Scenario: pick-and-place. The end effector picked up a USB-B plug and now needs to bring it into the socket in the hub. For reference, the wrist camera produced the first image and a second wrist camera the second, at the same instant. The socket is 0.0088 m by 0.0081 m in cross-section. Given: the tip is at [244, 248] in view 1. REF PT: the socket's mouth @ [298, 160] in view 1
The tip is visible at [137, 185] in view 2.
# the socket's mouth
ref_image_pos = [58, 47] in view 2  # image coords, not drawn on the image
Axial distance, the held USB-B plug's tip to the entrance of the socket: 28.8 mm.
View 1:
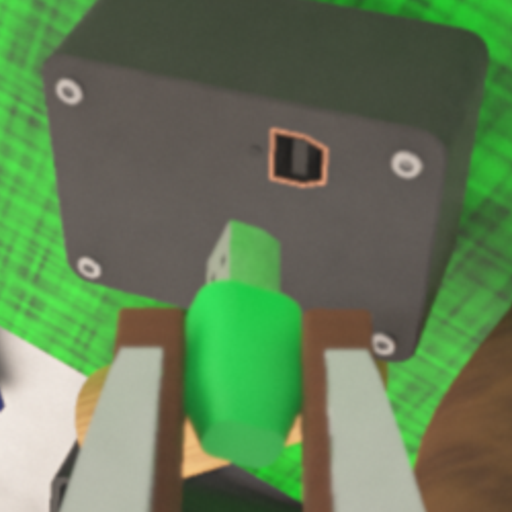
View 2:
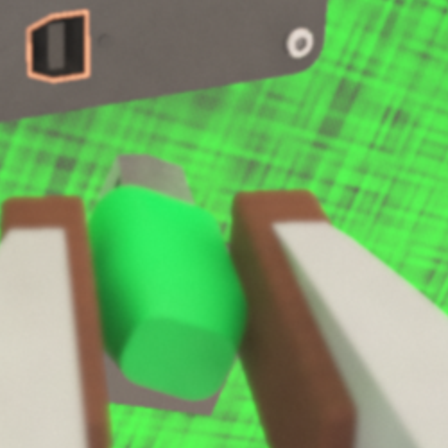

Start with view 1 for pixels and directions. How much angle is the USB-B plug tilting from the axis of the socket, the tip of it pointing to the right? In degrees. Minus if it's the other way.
-18
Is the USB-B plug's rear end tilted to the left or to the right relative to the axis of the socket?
right
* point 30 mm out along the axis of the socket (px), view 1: [228, 289]
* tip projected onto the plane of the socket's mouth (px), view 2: [46, 98]
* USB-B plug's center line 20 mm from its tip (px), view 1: [243, 360]
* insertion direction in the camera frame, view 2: [-0.33, -0.33, 0.88]
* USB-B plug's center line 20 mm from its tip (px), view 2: [159, 278]
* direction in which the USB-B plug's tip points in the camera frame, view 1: [0.04, -0.73, 0.68]
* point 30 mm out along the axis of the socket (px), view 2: [158, 129]
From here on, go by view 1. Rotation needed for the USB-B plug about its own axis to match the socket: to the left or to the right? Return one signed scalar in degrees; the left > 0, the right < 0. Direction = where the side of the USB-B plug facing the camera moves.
22
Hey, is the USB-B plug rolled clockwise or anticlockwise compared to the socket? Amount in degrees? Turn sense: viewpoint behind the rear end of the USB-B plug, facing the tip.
22° clockwise
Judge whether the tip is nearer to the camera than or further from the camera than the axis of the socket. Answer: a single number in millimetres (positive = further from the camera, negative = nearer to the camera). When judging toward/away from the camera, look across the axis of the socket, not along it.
-7.3
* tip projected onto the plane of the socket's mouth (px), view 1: [312, 124]
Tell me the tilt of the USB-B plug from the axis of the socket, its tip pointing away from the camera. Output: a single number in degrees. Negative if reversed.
7
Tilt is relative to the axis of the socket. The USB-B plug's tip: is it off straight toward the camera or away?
Away, by 7°.
